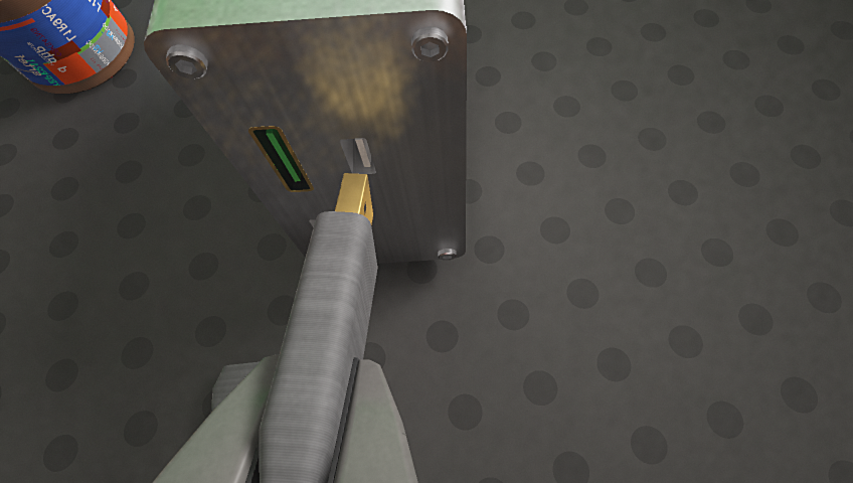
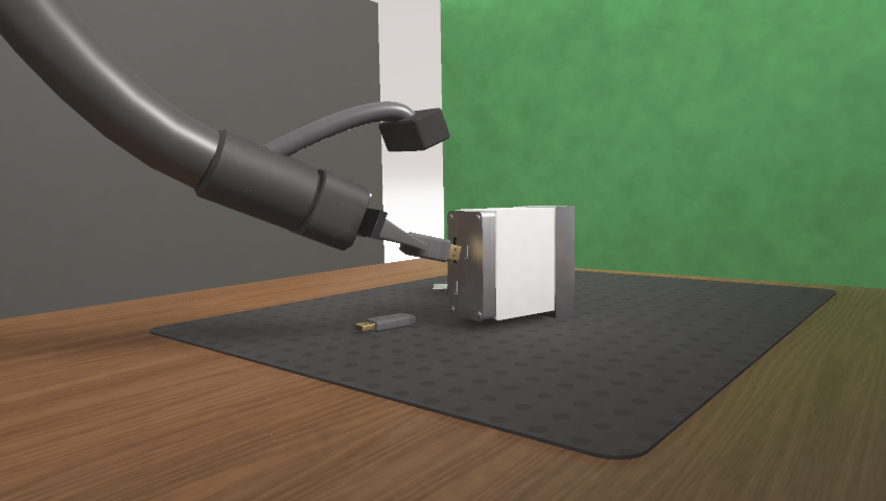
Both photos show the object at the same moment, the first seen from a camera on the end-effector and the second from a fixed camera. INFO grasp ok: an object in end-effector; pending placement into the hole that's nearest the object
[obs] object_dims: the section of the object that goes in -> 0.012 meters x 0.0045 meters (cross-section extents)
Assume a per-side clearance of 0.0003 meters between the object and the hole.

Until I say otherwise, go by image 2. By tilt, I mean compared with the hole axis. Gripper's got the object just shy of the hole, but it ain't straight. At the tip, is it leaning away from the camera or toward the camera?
Toward
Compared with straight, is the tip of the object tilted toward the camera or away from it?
The tip is tilted 4° toward the camera.
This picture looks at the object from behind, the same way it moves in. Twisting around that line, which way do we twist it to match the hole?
Counterclockwise.
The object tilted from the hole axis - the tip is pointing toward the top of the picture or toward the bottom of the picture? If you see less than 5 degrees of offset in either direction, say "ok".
down
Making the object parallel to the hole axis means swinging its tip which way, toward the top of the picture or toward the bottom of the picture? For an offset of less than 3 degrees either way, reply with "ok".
up
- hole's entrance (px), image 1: [358, 157]
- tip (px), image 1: [359, 194]
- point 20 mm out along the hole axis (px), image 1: [357, 248]
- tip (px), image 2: [458, 253]
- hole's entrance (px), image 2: [466, 251]
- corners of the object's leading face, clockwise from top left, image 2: [458, 246], [461, 246], [458, 260], [455, 260]
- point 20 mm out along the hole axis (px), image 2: [447, 253]
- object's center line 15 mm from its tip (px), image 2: [443, 250]
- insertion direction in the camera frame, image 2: [0.80, -0.07, 0.59]
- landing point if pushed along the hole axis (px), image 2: [466, 252]
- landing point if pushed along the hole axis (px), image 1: [360, 160]
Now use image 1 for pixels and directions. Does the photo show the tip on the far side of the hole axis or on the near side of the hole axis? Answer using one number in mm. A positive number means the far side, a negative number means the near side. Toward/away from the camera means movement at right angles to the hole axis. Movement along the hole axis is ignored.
1.1
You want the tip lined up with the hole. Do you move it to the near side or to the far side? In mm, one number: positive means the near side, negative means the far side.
1.1
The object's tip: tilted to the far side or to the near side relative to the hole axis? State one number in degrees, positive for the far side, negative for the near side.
12
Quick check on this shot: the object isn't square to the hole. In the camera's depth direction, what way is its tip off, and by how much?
Away from the camera, 12°
